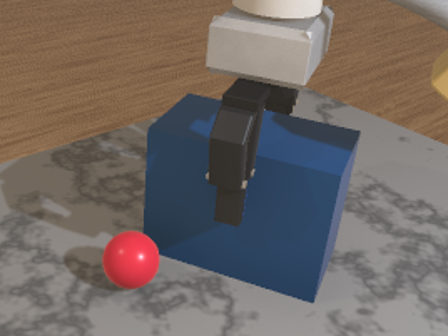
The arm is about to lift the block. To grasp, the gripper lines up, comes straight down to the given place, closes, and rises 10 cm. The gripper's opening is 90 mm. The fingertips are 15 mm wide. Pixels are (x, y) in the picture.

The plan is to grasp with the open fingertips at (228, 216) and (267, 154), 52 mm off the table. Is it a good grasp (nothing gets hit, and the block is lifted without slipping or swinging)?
Yes.
